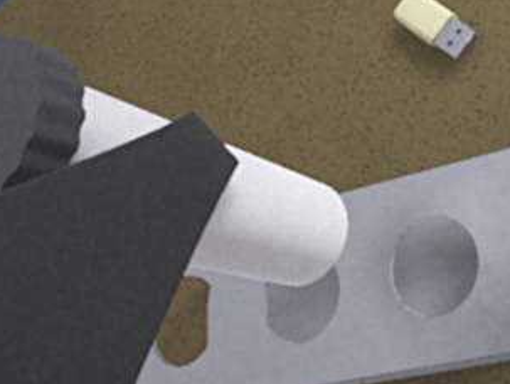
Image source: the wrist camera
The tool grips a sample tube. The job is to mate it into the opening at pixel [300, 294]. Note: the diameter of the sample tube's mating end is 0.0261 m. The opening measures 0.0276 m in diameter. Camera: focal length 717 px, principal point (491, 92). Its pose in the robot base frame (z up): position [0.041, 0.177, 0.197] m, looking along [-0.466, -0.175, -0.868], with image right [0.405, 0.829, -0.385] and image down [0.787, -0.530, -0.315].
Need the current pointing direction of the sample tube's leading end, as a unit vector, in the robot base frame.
[0.03, -0.02, -1.00]
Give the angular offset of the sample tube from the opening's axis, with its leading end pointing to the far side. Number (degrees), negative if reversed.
-0.3
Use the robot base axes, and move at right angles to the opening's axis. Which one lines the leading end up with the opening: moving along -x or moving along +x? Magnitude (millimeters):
1 mm +x
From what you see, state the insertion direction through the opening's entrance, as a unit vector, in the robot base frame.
[0.00, 0.00, -1.00]
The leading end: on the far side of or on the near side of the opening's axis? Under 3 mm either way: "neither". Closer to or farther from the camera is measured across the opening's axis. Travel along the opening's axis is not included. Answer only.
near side
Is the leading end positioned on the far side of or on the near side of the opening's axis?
near side
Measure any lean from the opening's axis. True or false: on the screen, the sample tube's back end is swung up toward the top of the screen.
True
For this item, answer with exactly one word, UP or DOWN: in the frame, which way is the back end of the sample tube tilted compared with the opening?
UP
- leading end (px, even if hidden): (305, 233)
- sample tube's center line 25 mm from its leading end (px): (238, 213)
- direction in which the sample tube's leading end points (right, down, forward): [0.38, 0.35, 0.85]
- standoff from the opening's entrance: 29 mm
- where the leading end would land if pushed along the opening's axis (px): (367, 248)
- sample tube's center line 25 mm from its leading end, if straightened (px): (238, 217)
